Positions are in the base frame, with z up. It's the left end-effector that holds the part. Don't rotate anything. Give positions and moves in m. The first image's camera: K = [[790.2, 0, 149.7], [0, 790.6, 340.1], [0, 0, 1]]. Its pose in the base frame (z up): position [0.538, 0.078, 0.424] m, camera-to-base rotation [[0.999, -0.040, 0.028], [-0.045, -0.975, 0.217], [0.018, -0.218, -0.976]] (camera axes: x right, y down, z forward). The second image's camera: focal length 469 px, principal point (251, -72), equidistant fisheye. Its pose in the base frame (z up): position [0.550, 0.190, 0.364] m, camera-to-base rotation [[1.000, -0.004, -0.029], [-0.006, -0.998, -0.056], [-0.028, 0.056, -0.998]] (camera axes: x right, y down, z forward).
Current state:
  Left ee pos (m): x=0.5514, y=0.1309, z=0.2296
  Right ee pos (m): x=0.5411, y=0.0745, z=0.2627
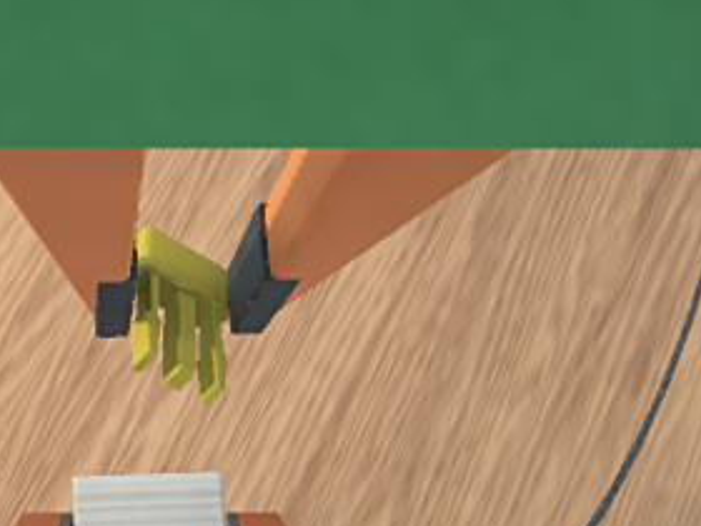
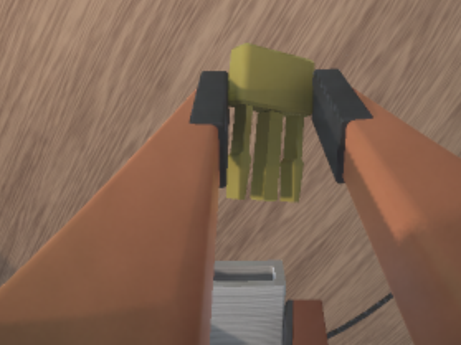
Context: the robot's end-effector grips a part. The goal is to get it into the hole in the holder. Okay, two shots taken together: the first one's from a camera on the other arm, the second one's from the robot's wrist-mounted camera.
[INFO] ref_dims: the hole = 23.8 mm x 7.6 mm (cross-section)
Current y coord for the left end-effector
0.1309 m
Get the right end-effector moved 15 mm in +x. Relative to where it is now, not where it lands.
x=0.0150, y=0.0000, z=0.0000
